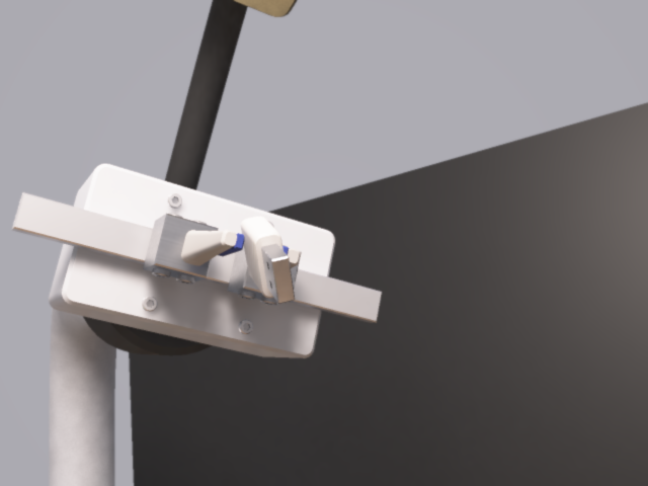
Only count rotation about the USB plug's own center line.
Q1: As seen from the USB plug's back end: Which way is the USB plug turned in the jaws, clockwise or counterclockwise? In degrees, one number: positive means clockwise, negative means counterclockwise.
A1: 29
